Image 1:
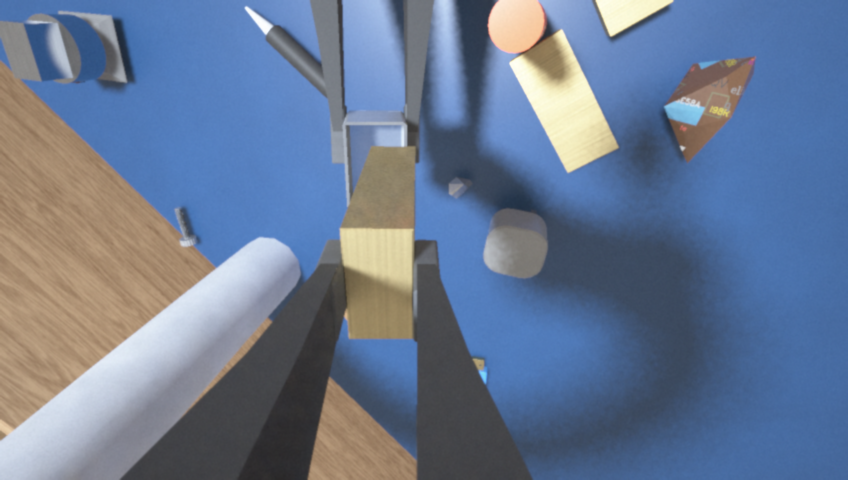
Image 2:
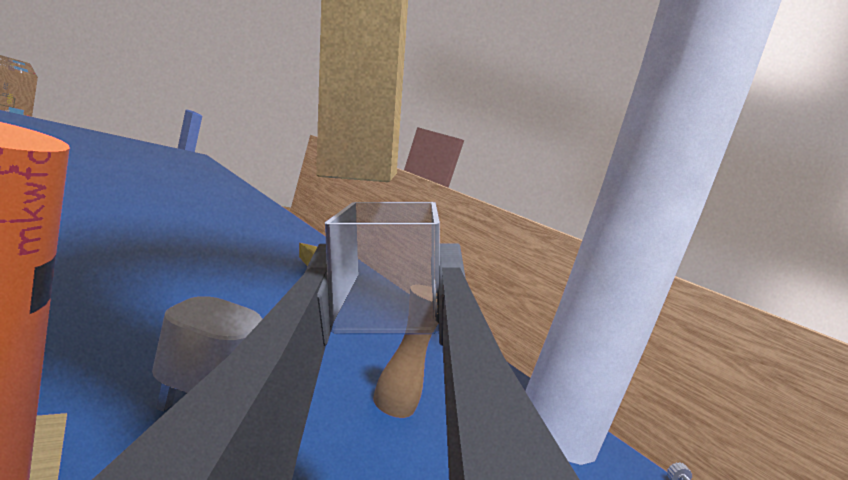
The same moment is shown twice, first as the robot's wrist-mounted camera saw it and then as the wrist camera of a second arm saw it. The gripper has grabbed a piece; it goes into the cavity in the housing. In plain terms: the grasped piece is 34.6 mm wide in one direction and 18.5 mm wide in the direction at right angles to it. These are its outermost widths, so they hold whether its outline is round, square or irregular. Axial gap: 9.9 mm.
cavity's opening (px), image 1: (376, 171)
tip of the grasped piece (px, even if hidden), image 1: (394, 185)
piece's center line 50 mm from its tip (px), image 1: (386, 234)
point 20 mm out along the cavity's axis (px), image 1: (375, 185)
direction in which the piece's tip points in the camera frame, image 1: [-0.01, -0.45, 0.90]
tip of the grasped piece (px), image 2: (361, 175)
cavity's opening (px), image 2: (388, 211)
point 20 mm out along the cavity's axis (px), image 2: (387, 139)
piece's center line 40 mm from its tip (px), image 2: (369, 26)
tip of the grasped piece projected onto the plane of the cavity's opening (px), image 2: (362, 209)
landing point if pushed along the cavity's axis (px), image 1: (393, 178)
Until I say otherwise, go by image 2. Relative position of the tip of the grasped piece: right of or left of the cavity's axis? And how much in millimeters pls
left, 7.5 mm
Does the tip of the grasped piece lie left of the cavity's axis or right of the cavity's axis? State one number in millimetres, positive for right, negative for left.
-7.5
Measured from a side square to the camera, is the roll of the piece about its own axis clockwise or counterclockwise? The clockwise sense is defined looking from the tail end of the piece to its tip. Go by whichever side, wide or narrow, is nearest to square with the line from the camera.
clockwise
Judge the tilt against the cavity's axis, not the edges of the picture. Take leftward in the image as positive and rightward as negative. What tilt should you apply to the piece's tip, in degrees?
-5°
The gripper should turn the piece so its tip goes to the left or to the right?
So the tip goes to the right.
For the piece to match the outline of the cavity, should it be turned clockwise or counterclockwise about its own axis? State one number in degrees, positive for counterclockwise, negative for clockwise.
-1
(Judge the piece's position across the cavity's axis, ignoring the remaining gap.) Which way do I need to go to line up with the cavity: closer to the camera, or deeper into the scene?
Closer to the camera.
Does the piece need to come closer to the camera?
Yes.
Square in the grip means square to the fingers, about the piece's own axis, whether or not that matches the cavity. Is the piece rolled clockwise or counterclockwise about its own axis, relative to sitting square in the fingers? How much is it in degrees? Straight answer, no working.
0 degrees
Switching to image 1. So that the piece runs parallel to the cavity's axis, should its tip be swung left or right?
left
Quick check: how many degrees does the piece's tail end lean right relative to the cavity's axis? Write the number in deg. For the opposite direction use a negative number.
-5
